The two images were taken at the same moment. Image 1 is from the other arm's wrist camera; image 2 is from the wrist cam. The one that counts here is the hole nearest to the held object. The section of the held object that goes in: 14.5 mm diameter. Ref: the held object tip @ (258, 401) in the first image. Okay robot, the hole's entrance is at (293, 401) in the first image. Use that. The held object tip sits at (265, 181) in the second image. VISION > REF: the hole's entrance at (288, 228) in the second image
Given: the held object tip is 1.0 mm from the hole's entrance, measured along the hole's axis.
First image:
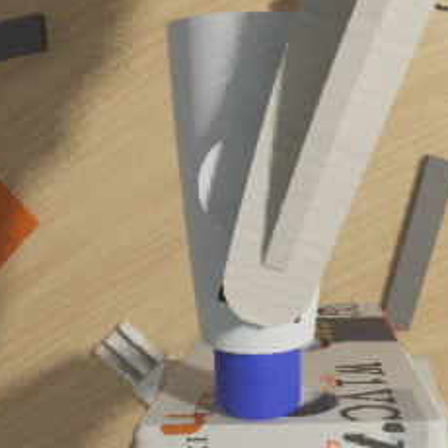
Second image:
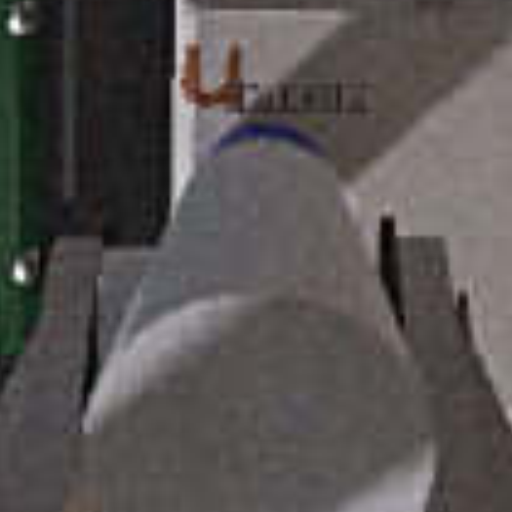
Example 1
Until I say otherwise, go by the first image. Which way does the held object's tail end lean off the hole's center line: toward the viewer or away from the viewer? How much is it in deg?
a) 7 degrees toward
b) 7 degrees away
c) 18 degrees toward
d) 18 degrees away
a
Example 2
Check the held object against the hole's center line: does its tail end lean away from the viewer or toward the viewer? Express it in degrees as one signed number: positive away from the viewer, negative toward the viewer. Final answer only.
-7
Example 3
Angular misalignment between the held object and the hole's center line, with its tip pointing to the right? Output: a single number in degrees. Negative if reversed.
-1
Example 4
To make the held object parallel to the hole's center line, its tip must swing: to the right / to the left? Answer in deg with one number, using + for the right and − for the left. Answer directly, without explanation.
1
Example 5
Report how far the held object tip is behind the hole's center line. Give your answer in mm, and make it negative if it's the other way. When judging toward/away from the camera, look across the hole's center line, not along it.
-2.6
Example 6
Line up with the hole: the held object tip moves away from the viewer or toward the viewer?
away
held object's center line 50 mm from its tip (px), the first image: (257, 98)
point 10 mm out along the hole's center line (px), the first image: (292, 345)
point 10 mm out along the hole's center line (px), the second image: (299, 260)
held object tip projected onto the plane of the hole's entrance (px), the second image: (264, 178)
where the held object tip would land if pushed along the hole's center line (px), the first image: (258, 407)
